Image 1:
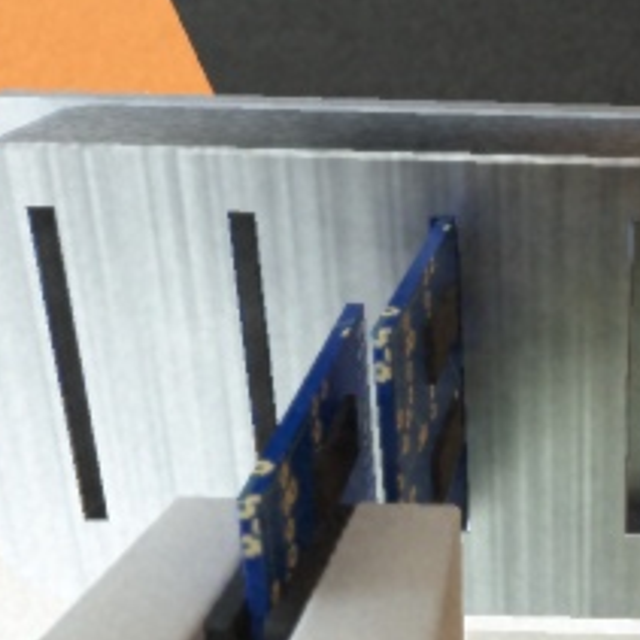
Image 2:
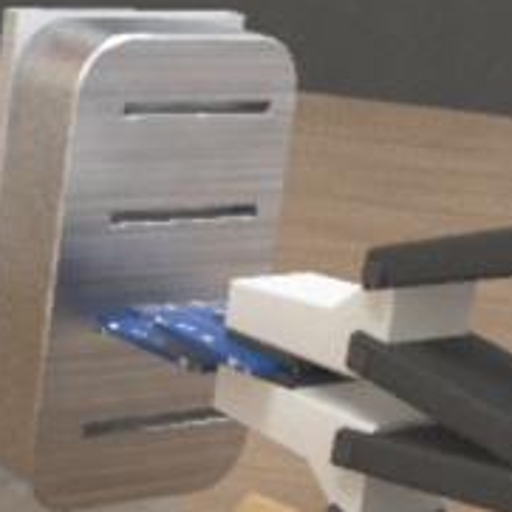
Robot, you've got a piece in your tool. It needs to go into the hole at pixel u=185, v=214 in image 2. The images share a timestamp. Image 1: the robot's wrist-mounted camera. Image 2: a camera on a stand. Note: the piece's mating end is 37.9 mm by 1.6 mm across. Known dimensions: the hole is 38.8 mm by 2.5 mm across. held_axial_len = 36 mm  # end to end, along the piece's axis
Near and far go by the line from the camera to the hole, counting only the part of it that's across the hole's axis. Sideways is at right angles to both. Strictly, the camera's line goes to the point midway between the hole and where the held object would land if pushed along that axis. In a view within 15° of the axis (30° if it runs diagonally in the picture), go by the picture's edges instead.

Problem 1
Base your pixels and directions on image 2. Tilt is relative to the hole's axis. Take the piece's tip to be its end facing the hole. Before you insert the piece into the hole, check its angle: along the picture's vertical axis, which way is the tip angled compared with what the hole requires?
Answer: Up
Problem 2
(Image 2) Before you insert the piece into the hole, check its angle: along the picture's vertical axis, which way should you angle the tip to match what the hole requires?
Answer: Down
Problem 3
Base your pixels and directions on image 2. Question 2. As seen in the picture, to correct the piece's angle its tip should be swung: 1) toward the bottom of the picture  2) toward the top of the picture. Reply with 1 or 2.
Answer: 1
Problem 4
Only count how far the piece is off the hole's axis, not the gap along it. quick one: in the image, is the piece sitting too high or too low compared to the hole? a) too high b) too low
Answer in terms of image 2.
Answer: b
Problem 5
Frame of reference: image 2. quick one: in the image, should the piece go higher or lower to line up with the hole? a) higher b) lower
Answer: a
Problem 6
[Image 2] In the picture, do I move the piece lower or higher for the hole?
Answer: Move it higher in the picture.
